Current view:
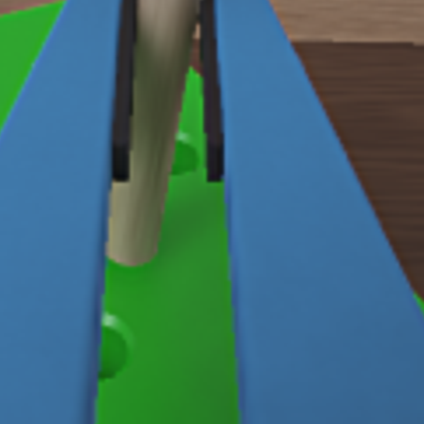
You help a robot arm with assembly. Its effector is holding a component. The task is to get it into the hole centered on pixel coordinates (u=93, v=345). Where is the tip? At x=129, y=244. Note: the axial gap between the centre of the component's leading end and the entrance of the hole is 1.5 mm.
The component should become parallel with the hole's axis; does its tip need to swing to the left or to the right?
right
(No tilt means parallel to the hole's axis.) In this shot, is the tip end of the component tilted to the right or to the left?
It's tilted to the left.
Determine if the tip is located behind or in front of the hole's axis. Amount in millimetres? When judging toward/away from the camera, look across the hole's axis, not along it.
12 mm behind
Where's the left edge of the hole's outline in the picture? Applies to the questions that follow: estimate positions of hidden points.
x=57, y=344
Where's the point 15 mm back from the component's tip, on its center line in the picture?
x=148, y=126
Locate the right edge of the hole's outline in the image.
x=128, y=347
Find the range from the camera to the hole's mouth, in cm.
12.0 cm
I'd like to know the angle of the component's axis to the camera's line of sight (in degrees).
48.0
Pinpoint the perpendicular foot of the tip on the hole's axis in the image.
x=93, y=333
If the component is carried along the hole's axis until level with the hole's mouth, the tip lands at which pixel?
x=128, y=255
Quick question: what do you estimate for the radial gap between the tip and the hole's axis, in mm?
12
